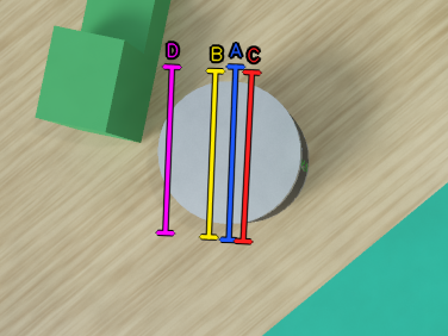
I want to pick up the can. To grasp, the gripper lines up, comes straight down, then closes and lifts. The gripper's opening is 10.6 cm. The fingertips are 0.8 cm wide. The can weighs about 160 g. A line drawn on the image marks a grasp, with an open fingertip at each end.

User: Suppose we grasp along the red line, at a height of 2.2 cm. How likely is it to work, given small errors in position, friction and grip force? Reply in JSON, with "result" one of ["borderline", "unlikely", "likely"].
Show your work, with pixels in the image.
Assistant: Open fingertips: (243, 241) and (251, 72)
Way in: clear.
The fingers overlap it by 1.3 cm from their tips.
Width at the pads: 8.3 cm
Once gripped, the pads press on it about 5° from head-on.
Weight: about 160 g
Center of mass: (238, 156), 0.7 cm horizontally from the middle of where it's gripped
The pads can hold that.
Answer: {"result": "likely"}
